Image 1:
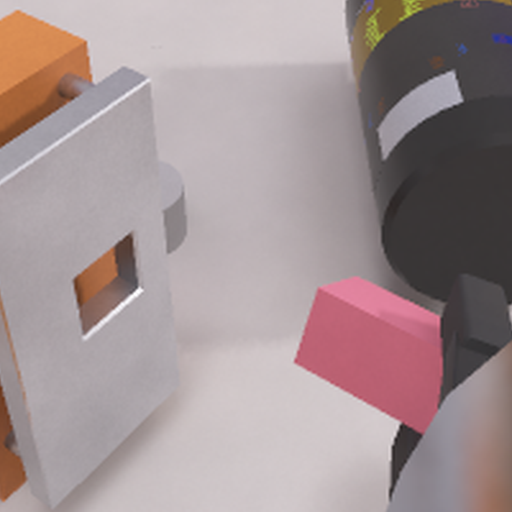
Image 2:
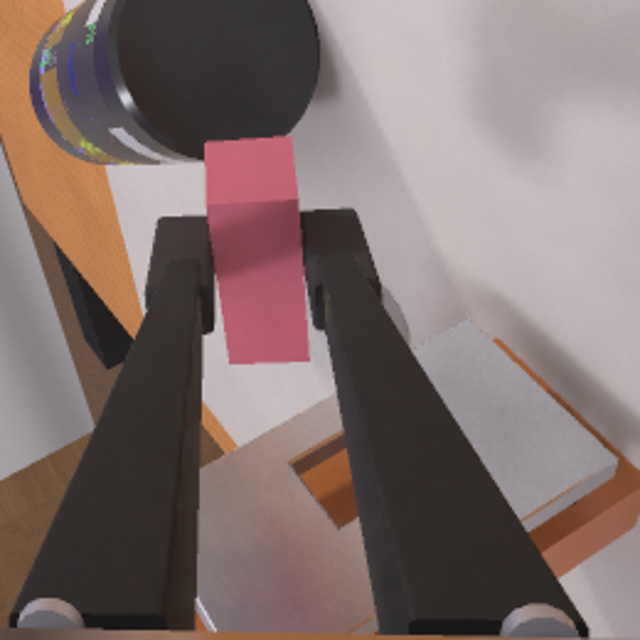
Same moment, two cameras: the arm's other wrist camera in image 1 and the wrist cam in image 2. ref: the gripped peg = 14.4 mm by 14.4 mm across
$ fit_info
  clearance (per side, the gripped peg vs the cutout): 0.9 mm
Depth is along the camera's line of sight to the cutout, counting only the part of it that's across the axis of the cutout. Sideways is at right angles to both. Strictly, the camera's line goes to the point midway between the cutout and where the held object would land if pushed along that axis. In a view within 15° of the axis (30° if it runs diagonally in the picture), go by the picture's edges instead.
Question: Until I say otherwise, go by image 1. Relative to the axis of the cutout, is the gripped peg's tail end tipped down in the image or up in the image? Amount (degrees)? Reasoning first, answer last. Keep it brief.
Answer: Tip at (326, 318)
20 mm back along its center line: (424, 369)
If it were straight, that would be at (424, 371)
The difference has a component of 1.7 px up in the image
At about 5.97 px/mm, that's 1.7 / 5.97 = 0.3 mm
Its tail end leans asin(0.3 / 20) = 1° that way, so its tip points down in the image
So: Up, 1 deg
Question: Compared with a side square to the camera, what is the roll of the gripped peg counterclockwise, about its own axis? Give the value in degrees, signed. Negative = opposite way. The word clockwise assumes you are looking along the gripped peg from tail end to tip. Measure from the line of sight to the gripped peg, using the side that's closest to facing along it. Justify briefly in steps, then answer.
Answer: Across its tip, its midline runs from (314, 354) to (338, 281)
Square to the camera, that would run from (307, 355) to (344, 282)
So it's rolled about 22° counterclockwise
So: +22
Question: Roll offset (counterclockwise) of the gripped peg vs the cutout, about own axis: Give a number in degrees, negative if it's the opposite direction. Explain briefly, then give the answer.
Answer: Across its tip, its midline runs from (314, 354) to (338, 281)
Matched to the cutout, that would run from (325, 345) to (326, 289)
So it's rolled about 31° clockwise
So: -31
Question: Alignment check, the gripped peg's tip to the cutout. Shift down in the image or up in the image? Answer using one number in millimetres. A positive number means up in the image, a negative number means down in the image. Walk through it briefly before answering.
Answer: Tip at (326, 318), cutout at (109, 285)
Gap along the axis ≈ 44.6 mm
Pushed straight in, it lands at (138, 217)
Its miss has a component of 72.7 px up in the image
Scale that way ≈ 5.1 px/mm
Offset = 72.7 / 5.1 = 14.3 mm
So: -14.3
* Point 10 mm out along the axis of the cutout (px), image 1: (147, 307)
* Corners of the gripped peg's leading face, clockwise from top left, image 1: (318, 287), (357, 276), (333, 347), (293, 362)
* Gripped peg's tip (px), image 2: (266, 330)
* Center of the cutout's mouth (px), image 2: (346, 474)
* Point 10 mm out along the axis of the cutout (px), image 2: (346, 448)
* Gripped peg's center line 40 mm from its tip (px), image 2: (250, 178)
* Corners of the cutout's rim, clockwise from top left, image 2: (290, 462), (353, 426), (404, 487), (339, 527)
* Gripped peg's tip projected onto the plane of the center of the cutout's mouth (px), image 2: (276, 461)
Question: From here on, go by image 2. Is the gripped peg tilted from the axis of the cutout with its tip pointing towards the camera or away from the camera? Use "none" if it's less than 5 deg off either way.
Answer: none
